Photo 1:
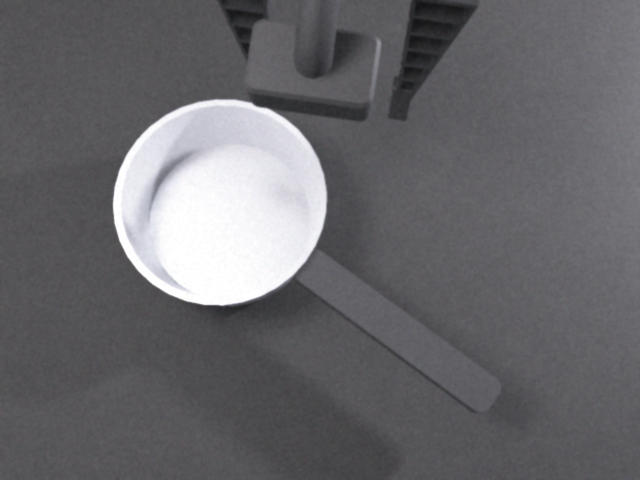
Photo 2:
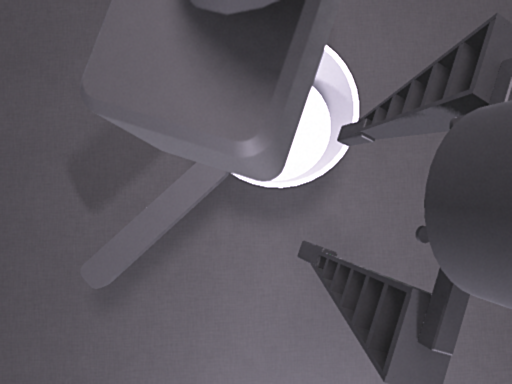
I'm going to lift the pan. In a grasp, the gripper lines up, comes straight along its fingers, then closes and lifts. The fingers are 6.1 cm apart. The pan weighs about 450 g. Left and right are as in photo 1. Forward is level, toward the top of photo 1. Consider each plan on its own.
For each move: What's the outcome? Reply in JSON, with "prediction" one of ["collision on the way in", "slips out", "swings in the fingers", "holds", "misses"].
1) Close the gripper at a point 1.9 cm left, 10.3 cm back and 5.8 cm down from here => {"prediction": "collision on the way in"}
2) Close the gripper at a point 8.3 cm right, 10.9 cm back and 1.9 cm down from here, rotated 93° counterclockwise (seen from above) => {"prediction": "misses"}
